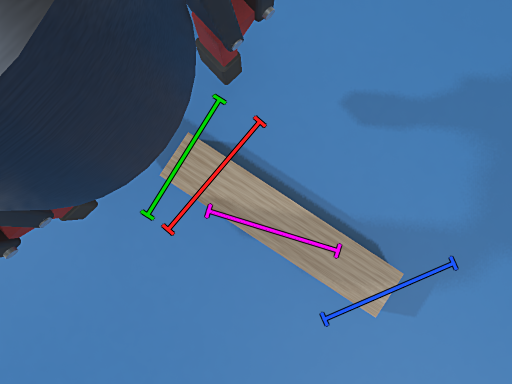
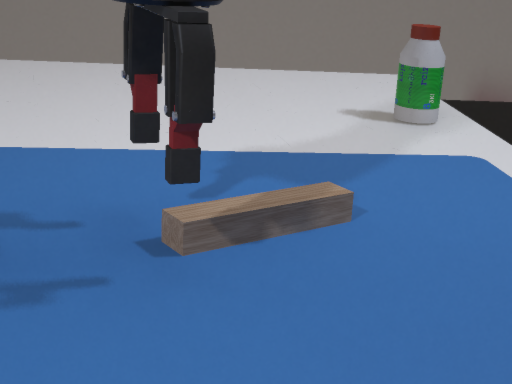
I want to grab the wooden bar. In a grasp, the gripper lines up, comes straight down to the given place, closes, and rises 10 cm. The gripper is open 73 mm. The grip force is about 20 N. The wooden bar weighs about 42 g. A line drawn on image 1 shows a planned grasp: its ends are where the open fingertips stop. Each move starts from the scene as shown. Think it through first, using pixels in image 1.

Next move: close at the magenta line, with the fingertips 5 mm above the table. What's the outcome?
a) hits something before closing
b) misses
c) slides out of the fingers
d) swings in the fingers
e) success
Open fingertips: (208, 210) and (337, 250)
Way in: a finger hits the wooden bar at (341, 269).
Answer: a

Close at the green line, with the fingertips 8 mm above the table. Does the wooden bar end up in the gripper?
Open fingertips: (147, 215) and (219, 99)
Way in: clear.
The fingers overlap it by 13 mm from their tips.
Width at the pads: 26 mm
Once gripped, the pads press on it head-on.
Weight: about 42 g
Center of mass: (280, 223), 62 mm horizontally from the middle of where it's gripped
The pads can hold that.
Answer: Yes
